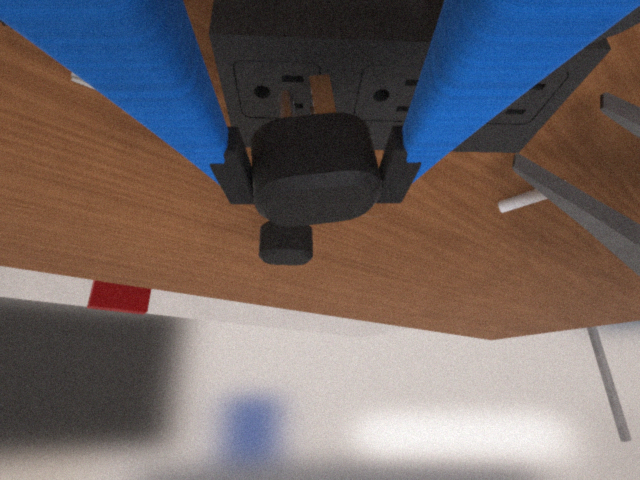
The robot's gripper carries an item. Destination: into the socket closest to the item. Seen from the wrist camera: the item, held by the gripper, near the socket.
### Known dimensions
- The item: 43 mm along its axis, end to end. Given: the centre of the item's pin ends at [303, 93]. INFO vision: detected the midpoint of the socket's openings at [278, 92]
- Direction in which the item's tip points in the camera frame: [-0.13, -0.91, 0.40]
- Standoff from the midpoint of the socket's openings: 9.7 mm
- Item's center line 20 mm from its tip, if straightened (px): [303, 143]
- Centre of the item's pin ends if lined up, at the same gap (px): [277, 113]
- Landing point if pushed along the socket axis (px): [303, 71]
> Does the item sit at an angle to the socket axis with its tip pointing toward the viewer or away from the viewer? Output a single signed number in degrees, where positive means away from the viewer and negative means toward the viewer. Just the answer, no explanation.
1
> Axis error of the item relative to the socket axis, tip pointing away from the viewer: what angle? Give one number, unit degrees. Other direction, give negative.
1
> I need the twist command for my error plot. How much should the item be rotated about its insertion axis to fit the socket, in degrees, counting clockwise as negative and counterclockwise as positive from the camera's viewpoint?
-3°
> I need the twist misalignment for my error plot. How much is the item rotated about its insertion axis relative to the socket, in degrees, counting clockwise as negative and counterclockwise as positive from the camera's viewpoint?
3°
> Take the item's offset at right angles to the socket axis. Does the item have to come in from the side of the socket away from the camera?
No
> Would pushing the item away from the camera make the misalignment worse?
No
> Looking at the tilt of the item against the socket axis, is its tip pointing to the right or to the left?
Left
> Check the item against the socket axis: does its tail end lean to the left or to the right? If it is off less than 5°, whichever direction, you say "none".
Right
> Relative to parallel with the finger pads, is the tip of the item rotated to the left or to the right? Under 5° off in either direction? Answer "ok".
Left
